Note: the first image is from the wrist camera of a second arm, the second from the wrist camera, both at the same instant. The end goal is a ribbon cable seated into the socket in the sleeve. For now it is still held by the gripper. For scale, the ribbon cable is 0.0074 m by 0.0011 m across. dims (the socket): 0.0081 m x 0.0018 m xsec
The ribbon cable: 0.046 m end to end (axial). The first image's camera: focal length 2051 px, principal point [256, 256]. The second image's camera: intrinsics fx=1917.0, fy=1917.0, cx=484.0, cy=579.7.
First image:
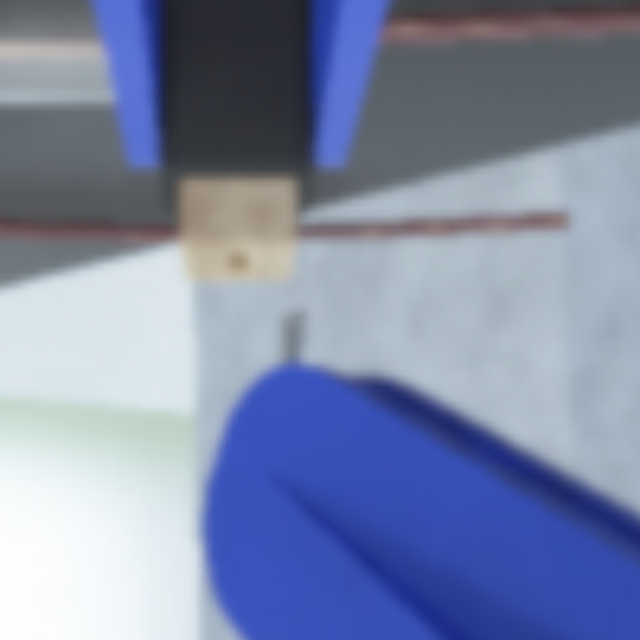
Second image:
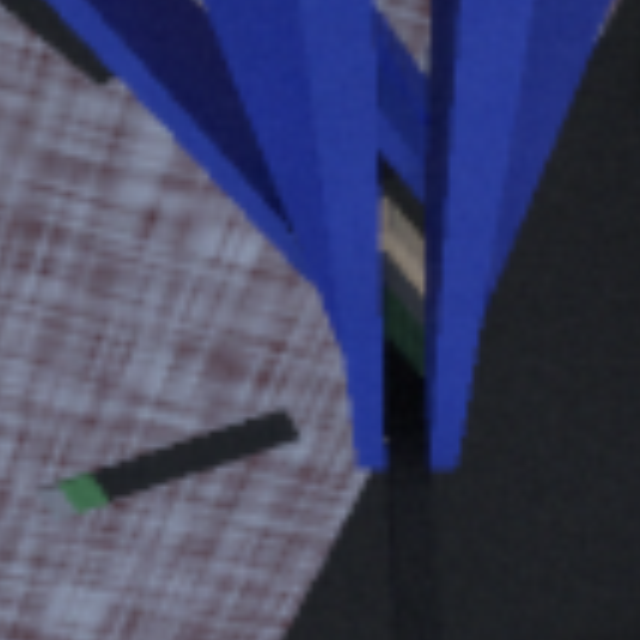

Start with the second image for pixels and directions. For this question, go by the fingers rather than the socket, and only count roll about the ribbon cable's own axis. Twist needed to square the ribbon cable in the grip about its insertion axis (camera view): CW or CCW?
CW

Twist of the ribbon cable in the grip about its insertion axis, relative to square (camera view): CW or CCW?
CCW

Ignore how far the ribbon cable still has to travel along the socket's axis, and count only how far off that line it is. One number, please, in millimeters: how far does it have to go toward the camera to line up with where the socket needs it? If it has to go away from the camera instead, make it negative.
-7 mm

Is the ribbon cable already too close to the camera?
Yes

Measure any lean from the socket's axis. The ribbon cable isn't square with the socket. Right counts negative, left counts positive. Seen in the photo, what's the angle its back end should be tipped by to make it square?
-4°

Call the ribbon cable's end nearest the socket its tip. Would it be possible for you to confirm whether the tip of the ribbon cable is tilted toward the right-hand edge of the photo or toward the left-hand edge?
It is tilted toward the right-hand edge.

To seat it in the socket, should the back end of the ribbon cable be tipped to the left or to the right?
right

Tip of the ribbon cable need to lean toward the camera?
No

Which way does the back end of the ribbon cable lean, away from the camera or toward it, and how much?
Away from the camera, 8 degrees.
